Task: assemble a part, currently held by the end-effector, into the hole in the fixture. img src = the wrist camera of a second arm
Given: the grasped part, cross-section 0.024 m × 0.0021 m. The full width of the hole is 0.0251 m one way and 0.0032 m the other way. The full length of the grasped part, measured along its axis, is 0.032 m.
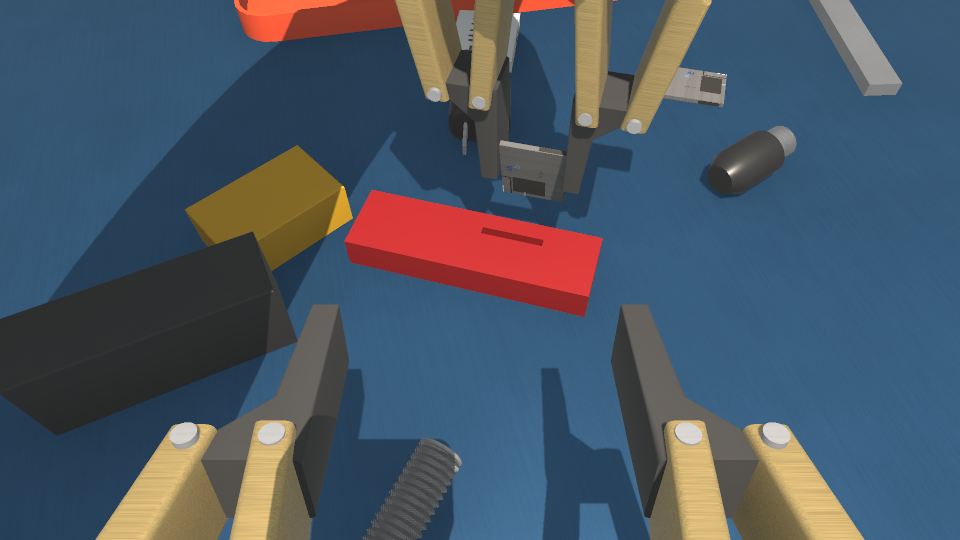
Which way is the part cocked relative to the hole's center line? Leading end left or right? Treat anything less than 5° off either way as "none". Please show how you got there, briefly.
Leading end at x=533, y=194
30 mm back along its center line: x=533, y=151
If it were straight, that would be at x=537, y=136
The difference has a component of 3.4 px left
At about 2.85 px/mm, that's 3.4 / 2.85 = 1.2 mm
Its rear end leans asin(1.2 / 30) = 2° that way, so its leading end points right
=> none
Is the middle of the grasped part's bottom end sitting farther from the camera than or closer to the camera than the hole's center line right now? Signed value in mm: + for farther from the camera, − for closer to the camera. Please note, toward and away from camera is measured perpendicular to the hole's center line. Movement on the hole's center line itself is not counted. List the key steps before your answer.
Leading end at x=533, y=194, hole at x=512, y=236
Gap along the axis ≈ 14.0 mm
Pushed straight in, it lands at x=532, y=218
Its miss has a component of 19.0 px farther from the camera
Scale that way ≈ 1.9 px/mm
Offset = 19.0 / 1.9 = 10.0 mm
=> 10.0
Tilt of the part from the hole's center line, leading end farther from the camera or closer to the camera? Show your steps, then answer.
If it were straight, the part would be seen about 43° from end-on
It's seen about 30° from end-on
Its rear end leans 43 - 30 = 13° closer to the camera, so its leading end points farther from the camera
=> Farther
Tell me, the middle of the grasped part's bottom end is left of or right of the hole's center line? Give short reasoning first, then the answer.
Leading end at x=533, y=194, hole at x=512, y=236
Gap along the axis ≈ 14.0 mm
Pushed straight in, it lands at x=532, y=218
Its miss has a component of 19.1 px right
Scale that way ≈ 2.48 px/mm
Offset = 19.1 / 2.48 = 7.7 mm
=> Right
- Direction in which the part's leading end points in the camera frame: [0.08, 0.40, 0.91]
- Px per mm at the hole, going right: 2.5
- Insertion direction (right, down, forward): [0.02, 0.59, 0.80]
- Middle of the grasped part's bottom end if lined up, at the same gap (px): x=512, y=213
